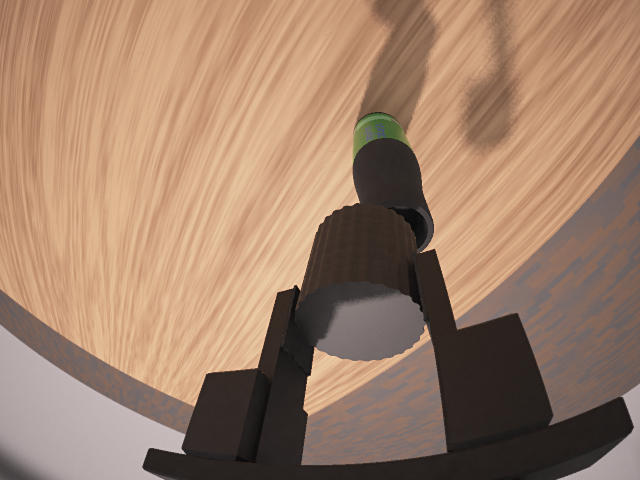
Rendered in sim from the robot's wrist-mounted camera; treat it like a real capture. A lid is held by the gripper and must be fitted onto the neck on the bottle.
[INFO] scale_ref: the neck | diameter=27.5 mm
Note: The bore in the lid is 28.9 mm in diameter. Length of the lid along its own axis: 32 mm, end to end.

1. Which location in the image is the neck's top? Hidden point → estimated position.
(398, 232)
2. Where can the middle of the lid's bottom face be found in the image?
(365, 246)
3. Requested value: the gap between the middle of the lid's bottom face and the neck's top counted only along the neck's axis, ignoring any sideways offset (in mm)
15
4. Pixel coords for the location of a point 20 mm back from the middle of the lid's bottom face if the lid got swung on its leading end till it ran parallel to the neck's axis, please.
(366, 291)
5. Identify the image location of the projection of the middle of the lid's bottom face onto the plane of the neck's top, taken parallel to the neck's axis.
(364, 221)
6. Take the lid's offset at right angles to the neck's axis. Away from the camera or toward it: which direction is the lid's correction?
Away from the camera.
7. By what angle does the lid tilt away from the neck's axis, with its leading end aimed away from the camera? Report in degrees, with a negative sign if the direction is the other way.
-1
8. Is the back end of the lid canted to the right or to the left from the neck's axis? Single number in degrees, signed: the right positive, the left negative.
-3
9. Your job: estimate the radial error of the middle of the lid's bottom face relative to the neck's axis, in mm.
13
